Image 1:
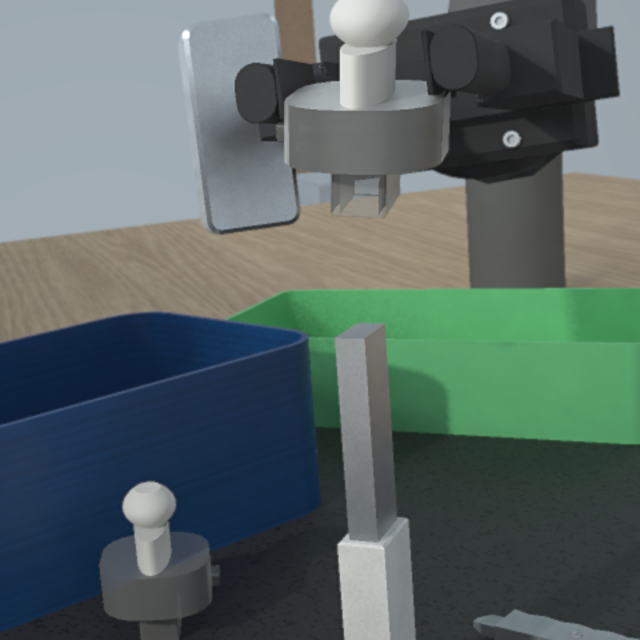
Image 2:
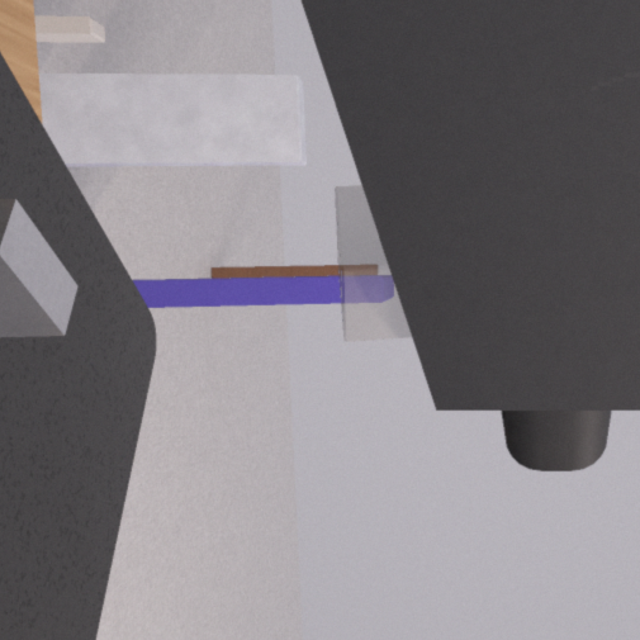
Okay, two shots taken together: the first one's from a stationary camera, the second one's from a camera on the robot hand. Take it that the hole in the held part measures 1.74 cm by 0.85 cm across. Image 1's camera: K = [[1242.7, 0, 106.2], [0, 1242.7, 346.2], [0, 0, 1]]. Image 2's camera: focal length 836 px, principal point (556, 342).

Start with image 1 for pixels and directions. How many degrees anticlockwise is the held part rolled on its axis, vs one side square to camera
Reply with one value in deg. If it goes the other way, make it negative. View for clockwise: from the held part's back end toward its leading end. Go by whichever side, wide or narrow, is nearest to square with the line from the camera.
-10
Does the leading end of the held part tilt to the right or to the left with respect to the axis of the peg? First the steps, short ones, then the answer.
Leading end at (366, 205)
30 mm back along its center line: (368, 71)
If it were straight, that would be at (357, 70)
The difference has a component of 10.7 px to the right
At about 4.66 px/mm, that's 10.7 / 4.66 = 2.3 mm
Its back end leans asin(2.3 / 30) = 4° that way, so its leading end points to the left
Answer: Left
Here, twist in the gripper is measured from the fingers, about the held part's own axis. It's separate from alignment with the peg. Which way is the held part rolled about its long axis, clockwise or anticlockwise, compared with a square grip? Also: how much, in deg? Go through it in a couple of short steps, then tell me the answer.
Across its leading end, its midline runs from (339, 204) to (393, 206)
Square in the fingers, that would run from (339, 204) to (392, 206)
So it's rolled about 2° anticlockwise
Answer: Anticlockwise, 2 deg
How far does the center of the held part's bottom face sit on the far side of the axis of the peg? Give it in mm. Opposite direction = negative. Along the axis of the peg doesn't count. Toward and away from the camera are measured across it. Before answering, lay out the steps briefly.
Image 1: leading end at (366, 205), peg at (360, 330)
Image 2: leading end at (339, 268), peg at (41, 271)
Let g be the gap along the axis, d the offset away from image 1's camera, and s the offset to the right in image 1
s ≈ 3.2 mm
In image 1 it looks 28.3 mm out along the axis: 0.98 g + 0.21 d = 28.3
In image 2 it looks 33.1 mm out along the axis: 0.9 g - 0.41 d + 0.14 s = 33.1
Solving: g = 31.2 mm, d = -11.1 mm
Answer: -11.1
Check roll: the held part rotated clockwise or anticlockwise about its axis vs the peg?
Anticlockwise
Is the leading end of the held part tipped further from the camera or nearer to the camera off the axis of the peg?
Further
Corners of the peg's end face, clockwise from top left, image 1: (334, 338), (356, 323), (385, 323), (364, 338)
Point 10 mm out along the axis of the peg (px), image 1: (357, 290)
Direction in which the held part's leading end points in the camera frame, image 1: [0.06, 0.93, 0.36]
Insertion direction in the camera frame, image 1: [0.11, 0.97, 0.21]
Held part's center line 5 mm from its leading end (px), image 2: (378, 267)
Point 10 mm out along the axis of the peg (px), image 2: (134, 269)
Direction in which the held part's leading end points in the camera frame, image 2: [-0.96, 0.07, -0.26]
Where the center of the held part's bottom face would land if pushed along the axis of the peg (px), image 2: (86, 273)
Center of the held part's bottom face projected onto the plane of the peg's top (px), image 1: (374, 339)
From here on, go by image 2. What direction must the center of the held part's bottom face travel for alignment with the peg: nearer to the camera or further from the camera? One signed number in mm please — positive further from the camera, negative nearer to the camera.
-11.3
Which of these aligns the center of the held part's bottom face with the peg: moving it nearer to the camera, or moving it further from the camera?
Nearer
